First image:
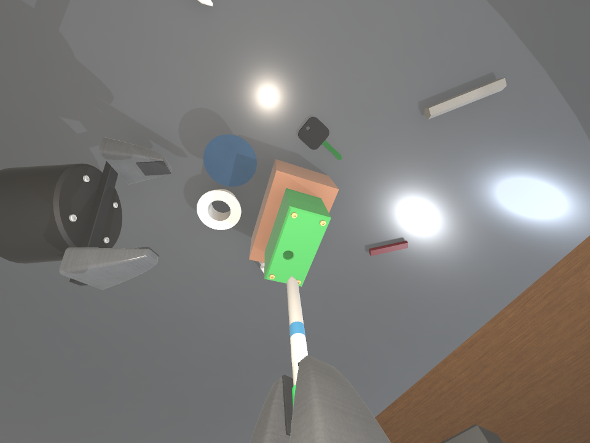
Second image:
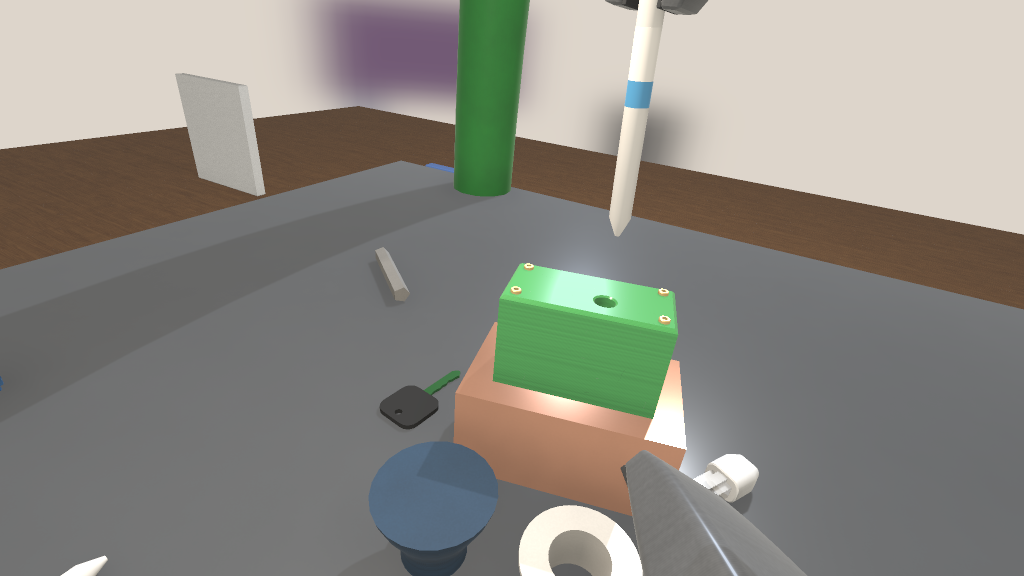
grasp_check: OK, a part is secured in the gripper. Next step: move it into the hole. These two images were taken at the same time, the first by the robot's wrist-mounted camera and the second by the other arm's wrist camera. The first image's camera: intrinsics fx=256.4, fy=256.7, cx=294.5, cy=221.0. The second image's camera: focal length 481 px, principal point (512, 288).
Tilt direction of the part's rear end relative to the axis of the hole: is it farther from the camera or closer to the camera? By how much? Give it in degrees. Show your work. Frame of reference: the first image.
If it were straight, the part would be seen about 38° from end-on
It's seen about 35° from end-on
Its rear end leans 38 - 35 = 3° closer to the camera, so its leading end points farther from the camera
So: 3 degrees closer
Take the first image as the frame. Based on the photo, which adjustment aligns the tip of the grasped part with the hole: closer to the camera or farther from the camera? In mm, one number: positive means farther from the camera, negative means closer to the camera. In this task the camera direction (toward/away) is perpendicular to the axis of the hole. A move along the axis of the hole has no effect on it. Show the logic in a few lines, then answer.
The first image: leading end at (291, 277), hole at (288, 255)
The second image: leading end at (617, 235), hole at (605, 301)
Let g be the gap along the axis, d the offset away from the first image's camera, and s the offset to the right in the first image
s ≈ 0.7 mm
In the first image it looks 16.0 mm out along the axis: 0.55 g + 0.83 d = 16.0
In the second image it looks 26.0 mm out along the axis: 0.88 g + 0.2 d + 0.43 s = 26.0
Solving: g = 29.2 mm, d = -0.1 mm
So: +0.1
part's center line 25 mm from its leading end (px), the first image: (294, 300)
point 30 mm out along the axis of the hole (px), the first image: (290, 278)
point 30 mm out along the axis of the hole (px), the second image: (618, 234)
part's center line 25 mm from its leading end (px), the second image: (626, 171)
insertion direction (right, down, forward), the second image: [-0.08, 0.88, 0.48]
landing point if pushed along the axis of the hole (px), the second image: (603, 300)
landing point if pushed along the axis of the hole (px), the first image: (288, 255)
